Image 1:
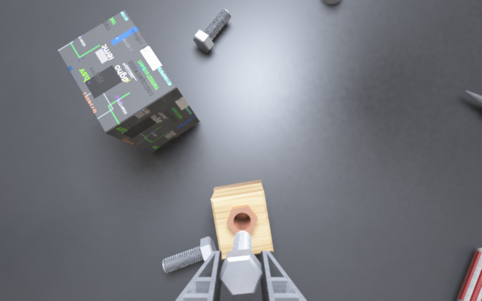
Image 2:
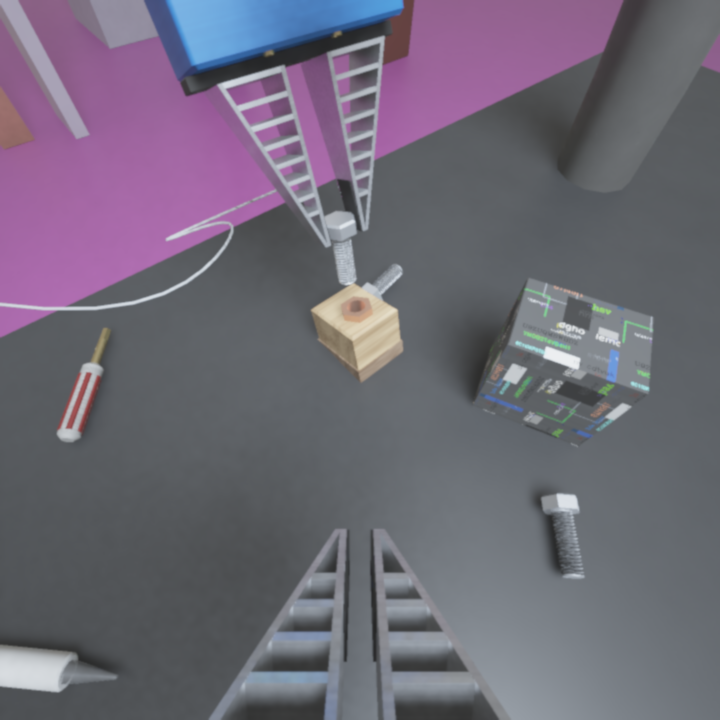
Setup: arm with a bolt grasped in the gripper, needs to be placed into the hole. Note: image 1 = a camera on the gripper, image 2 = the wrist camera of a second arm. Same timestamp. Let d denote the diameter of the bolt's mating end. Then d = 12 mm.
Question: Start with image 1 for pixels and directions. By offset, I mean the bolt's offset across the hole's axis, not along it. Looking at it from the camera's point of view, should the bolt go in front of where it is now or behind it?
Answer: front
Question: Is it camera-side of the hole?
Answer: No.
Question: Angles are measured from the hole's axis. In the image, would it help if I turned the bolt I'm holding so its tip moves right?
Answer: No
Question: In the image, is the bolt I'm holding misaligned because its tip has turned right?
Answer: Yes
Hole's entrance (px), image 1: (242, 221)
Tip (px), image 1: (242, 239)
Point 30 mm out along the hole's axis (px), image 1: (242, 238)
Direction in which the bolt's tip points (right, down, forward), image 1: [0.03, -0.05, 1.00]
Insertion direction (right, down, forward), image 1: [0.00, -0.05, 1.00]
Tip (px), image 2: (347, 279)
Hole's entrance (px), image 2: (356, 306)
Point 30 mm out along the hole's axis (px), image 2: (349, 269)
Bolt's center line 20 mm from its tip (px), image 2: (343, 253)
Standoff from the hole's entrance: 19.4 mm
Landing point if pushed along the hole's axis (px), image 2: (351, 302)
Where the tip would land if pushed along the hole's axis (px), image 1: (242, 228)
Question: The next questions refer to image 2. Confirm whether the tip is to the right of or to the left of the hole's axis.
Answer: Left
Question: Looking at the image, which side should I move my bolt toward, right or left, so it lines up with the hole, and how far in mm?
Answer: Right, 2.4 mm
